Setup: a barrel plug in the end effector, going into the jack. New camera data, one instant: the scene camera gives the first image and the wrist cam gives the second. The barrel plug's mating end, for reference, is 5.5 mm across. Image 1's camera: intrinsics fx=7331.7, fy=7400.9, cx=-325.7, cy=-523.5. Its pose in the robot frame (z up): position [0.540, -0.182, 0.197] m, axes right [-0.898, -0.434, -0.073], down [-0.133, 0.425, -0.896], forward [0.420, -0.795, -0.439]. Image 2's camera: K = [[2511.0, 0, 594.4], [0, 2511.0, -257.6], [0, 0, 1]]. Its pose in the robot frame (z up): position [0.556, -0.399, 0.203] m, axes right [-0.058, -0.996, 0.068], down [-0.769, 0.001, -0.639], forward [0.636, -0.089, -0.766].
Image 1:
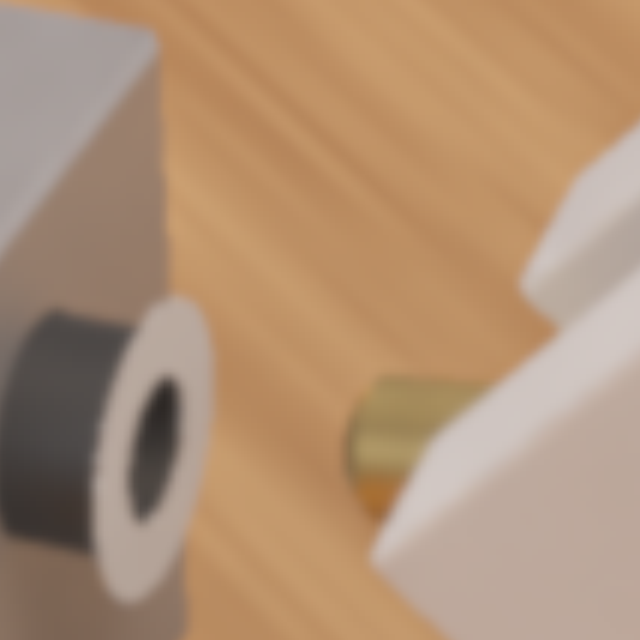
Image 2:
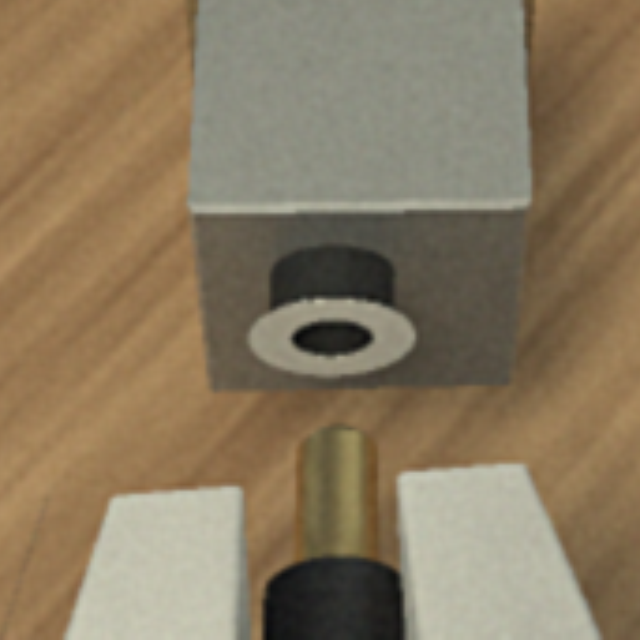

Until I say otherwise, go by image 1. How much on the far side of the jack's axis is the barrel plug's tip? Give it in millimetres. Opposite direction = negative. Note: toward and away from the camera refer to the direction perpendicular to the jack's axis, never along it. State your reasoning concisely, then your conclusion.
Image 1: leading end at (363, 446), jack at (154, 448)
Image 2: leading end at (337, 440), jack at (332, 338)
Let g be the gap along the axis, d the offset away from image 1's camera, and s the offset downward in image 1
s ≈ -1.6 mm
In image 1 it looks 7.6 mm out along the axis: 0.94 g + 0.34 d = 7.6
In image 2 it looks 0.4 mm across the axis (right is positive): 0.82 d - 0.57 s = 0.4
Solving: g = 8.3 mm, d = -0.6 mm
Final answer: -0.6
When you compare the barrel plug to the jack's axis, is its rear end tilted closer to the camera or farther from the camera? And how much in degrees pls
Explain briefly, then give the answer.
If it were straight, the barrel plug would be seen about 72° from end-on
It's seen about 68° from end-on
Its rear end leans 72 - 68 = 4° closer to the camera, so its leading end points farther from the camera
Final answer: 4° closer
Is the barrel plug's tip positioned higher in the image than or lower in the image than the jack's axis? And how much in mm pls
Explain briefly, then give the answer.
Leading end at (363, 446), jack at (154, 448)
Gap along the axis ≈ 8.4 mm
Pushed straight in, it lands at (156, 404)
Its miss has a component of 43.9 px up in the image
Scale that way ≈ 26.73 px/mm
Offset = 43.9 / 26.73 = 1.6 mm
Final answer: 1.6 mm higher
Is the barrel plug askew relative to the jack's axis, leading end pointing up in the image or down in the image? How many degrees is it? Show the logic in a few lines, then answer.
Leading end at (363, 446)
10 mm back along its center line: (614, 467)
If it were straight, that would be at (617, 497)
The difference has a component of 28.8 px up in the image
At about 27.52 px/mm, that's 28.8 / 27.52 = 1.0 mm
Its rear end leans asin(1.0 / 10) = 6° that way, so its leading end points down in the image
Final answer: 6° down
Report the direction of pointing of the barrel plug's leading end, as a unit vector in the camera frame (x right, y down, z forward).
[-0.88, -0.02, 0.47]
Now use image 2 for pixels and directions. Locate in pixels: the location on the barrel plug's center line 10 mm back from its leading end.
(336, 578)
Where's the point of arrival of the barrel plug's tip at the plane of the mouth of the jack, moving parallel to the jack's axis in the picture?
(338, 326)
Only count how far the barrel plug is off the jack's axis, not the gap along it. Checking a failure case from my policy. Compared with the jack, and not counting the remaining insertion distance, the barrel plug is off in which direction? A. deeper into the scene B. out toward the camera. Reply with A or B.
B
